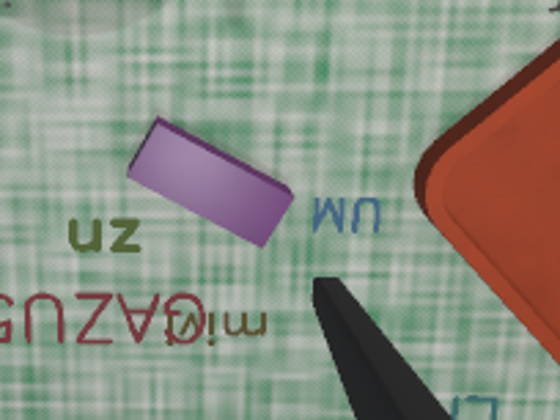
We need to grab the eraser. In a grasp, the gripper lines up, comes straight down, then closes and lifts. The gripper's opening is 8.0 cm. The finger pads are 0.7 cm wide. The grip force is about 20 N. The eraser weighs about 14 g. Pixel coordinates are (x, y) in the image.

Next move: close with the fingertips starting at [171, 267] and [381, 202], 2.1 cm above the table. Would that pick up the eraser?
No
